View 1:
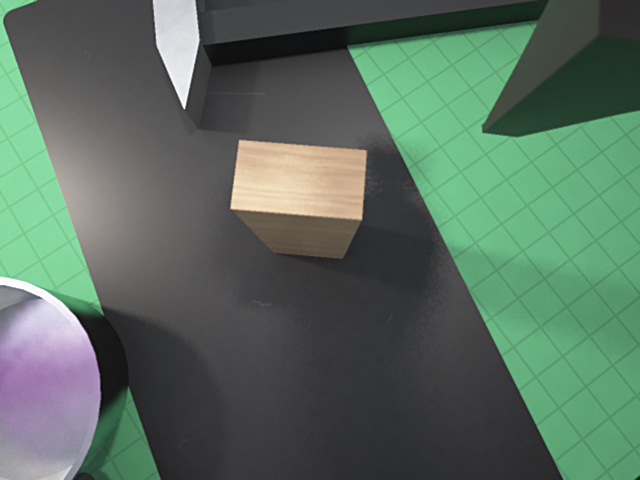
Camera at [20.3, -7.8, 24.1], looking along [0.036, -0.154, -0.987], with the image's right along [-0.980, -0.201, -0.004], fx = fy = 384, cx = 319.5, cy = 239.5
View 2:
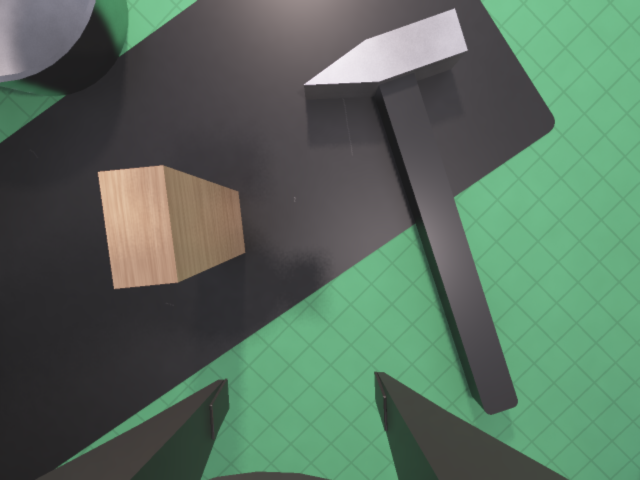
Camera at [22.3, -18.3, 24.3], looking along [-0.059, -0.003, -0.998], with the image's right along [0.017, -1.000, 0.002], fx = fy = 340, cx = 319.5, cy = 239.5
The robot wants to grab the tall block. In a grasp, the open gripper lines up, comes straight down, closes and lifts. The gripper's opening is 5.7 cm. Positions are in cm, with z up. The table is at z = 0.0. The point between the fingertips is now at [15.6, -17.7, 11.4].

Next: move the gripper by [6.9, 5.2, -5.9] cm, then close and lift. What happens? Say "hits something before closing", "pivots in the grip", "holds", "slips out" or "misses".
holds
